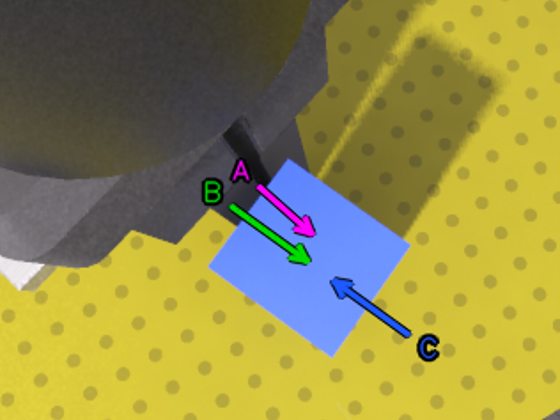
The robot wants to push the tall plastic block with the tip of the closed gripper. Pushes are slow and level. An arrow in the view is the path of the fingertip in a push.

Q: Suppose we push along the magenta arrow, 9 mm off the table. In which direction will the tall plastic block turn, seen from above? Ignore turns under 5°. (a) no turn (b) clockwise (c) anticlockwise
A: b
